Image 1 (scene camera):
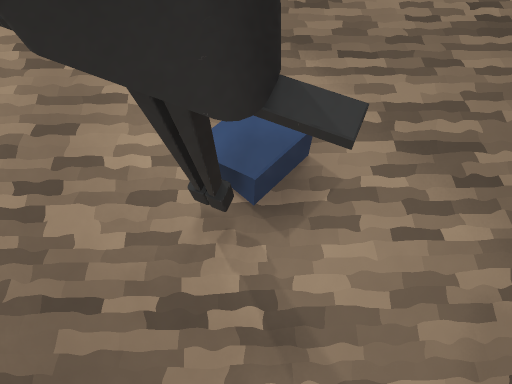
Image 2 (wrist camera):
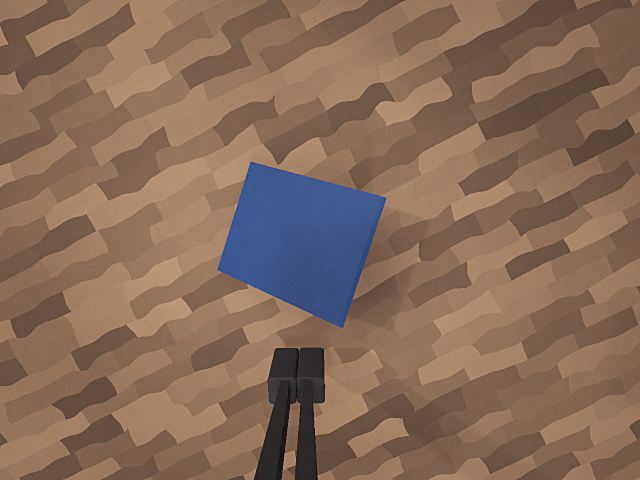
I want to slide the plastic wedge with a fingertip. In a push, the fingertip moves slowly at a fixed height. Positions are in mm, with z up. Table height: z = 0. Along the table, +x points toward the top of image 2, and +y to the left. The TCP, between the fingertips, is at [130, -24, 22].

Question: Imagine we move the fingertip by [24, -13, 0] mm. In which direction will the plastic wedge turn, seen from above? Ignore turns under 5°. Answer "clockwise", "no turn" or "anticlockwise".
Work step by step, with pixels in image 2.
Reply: The push goes from [299, 359] to [329, 304].
In image 2, it goes mostly up.
The center of mass is at [311, 242].
The push's line passes right of the center of mass.
Pushing up, right of the center of mass, turns it counterclockwise.
Answer: anticlockwise

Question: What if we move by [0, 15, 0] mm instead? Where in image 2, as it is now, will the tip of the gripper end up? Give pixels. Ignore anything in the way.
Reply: [265, 359]

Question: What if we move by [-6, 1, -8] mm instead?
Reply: [298, 364]
